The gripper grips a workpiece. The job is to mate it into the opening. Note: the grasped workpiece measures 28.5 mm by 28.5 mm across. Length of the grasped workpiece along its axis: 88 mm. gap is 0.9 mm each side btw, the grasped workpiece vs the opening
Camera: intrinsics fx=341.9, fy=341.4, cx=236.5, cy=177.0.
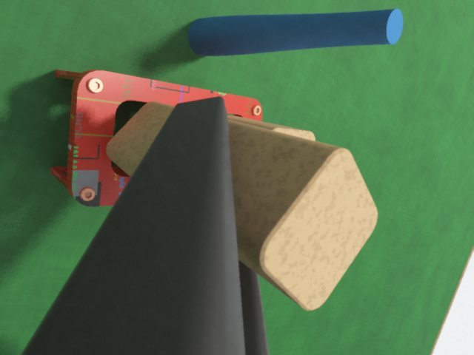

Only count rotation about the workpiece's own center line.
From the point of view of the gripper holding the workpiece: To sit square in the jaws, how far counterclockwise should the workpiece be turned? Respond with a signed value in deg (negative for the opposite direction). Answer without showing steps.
-18.8
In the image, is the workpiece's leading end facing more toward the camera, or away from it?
Away
